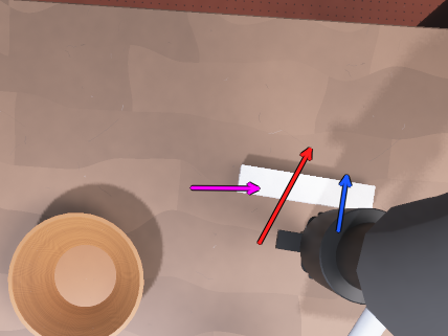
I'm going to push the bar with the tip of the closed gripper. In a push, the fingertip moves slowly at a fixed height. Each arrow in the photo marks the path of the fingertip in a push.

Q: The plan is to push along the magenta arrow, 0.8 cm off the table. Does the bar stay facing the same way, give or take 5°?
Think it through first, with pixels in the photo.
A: The push goes from [192, 187] to [257, 188].
In the photo, it goes mostly right.
The center of mass is at [304, 189].
The push's line passes through the center of mass.
Pushing right, through the center of mass, slides it with almost no turn.
Answer: Yes.
